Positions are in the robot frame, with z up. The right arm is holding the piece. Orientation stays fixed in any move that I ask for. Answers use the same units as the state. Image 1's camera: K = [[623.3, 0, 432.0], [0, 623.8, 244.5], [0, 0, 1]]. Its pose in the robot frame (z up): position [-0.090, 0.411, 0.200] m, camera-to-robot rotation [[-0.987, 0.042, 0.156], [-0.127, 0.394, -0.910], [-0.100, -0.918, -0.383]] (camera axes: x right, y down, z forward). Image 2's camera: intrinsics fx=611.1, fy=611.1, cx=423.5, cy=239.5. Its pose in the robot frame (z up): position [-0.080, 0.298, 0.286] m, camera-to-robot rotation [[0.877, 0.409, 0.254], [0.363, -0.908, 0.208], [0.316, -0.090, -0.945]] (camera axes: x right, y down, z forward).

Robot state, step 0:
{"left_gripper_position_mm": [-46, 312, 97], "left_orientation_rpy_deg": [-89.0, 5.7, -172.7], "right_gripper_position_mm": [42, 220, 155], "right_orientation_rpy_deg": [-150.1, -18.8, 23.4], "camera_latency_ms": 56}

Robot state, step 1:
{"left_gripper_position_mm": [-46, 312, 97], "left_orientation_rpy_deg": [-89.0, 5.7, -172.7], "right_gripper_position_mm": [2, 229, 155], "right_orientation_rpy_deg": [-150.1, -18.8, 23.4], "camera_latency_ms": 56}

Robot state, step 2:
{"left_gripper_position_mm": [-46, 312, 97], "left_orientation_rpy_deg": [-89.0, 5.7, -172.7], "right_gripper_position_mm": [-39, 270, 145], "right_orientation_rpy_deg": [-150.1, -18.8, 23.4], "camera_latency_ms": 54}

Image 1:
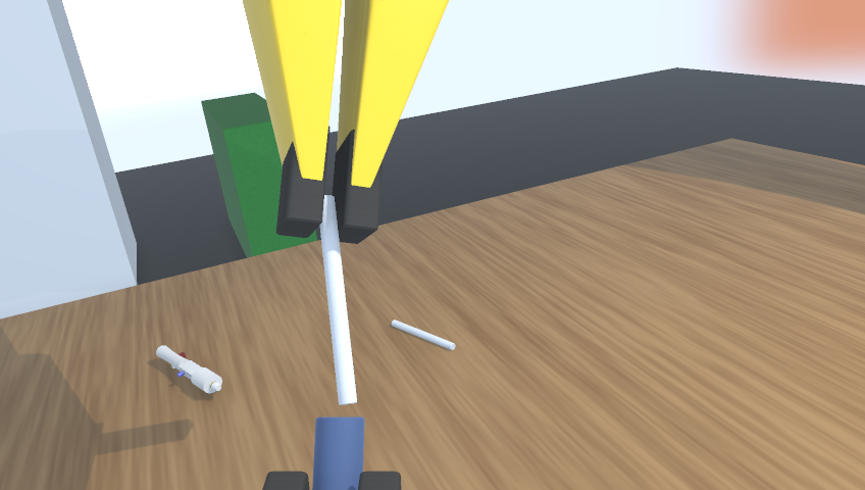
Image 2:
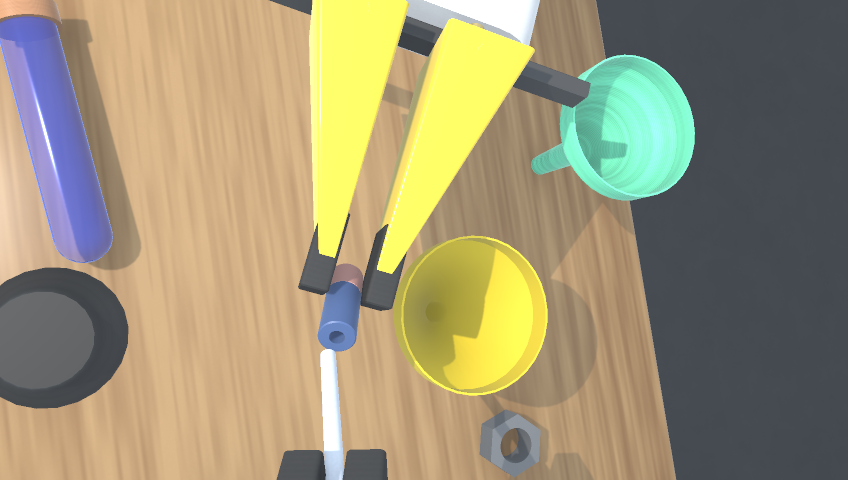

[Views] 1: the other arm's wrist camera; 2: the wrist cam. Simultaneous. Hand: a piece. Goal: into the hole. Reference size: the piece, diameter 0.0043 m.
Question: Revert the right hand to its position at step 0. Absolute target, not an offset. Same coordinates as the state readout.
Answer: [42, 220, 155]
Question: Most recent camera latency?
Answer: 54 ms
